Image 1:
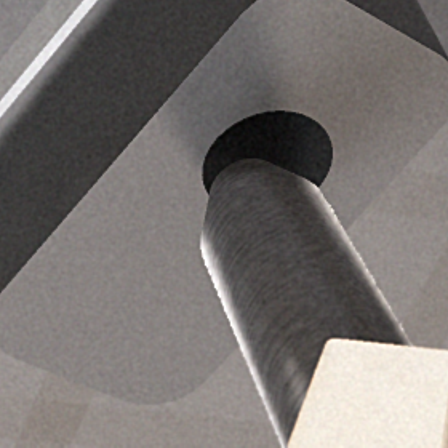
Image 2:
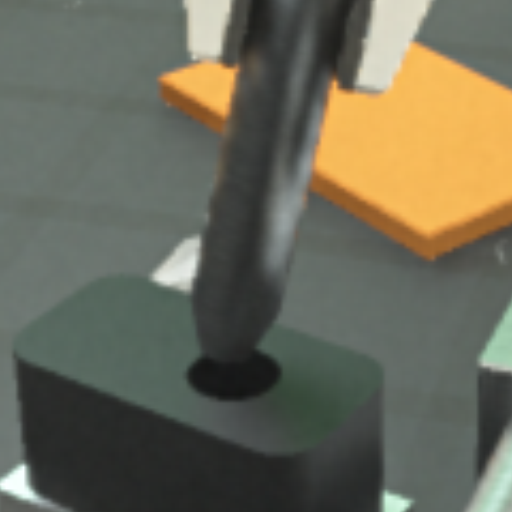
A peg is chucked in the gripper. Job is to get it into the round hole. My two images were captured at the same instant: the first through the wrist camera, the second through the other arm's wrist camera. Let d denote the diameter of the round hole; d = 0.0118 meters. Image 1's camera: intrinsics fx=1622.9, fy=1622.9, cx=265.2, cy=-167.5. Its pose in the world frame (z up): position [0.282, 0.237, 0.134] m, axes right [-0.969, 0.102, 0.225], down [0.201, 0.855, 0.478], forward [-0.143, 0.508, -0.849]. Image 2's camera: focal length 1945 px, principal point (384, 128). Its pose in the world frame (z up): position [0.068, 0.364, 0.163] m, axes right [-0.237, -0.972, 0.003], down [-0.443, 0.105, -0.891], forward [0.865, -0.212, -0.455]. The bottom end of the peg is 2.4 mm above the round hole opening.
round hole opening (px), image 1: (268, 164)
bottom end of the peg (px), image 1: (247, 193)
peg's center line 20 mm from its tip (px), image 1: (312, 323)
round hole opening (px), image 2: (233, 373)
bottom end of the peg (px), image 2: (225, 347)
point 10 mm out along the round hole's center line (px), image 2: (231, 304)
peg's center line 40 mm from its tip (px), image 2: (287, 62)
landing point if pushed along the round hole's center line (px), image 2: (226, 363)
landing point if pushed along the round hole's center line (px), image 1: (241, 175)

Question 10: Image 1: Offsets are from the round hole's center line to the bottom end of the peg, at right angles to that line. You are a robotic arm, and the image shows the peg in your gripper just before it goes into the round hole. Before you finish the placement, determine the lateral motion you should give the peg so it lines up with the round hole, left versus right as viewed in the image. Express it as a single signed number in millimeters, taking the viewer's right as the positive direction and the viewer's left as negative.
+3 mm

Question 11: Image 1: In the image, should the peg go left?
No

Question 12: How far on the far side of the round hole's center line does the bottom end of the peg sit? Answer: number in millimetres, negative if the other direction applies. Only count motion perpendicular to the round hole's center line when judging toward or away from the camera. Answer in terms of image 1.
0

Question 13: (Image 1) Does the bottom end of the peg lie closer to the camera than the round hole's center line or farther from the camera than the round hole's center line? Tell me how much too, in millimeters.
0 mm

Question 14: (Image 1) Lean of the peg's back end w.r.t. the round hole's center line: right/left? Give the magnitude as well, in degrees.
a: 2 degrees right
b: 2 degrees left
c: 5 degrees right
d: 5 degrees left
c

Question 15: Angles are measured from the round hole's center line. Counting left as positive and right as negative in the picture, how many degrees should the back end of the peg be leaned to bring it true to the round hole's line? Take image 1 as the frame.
5°

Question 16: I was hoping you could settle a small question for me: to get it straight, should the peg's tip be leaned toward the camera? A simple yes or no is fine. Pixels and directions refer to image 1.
Yes

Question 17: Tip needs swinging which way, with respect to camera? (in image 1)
Toward the camera.

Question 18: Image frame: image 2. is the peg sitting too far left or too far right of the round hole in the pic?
too far left

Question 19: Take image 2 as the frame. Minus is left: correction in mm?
1 mm
